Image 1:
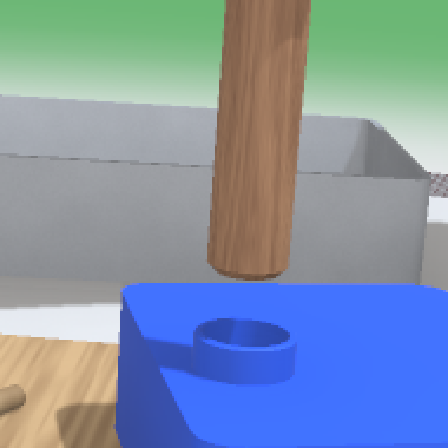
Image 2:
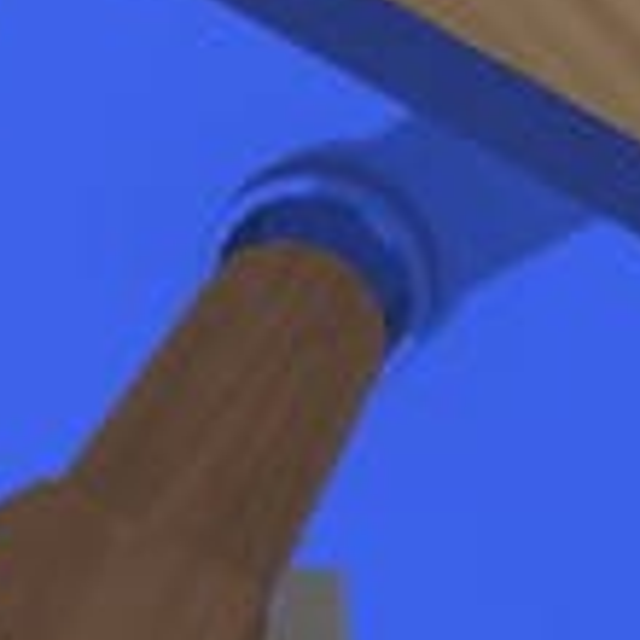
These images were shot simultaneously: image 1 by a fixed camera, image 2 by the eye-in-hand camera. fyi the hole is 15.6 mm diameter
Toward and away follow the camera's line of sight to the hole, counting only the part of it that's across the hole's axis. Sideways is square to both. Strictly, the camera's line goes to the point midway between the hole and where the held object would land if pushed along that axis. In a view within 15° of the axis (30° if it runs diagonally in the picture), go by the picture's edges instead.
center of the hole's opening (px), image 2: [313, 291]
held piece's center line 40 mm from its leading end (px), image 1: [265, 41]
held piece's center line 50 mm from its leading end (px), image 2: [139, 585]
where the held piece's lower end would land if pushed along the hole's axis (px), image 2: [318, 286]
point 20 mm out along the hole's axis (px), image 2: [267, 370]
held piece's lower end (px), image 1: [247, 271]
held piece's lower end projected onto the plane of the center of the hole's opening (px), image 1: [242, 332]
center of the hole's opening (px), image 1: [245, 332]
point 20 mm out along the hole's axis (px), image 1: [254, 222]
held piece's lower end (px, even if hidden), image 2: [294, 328]
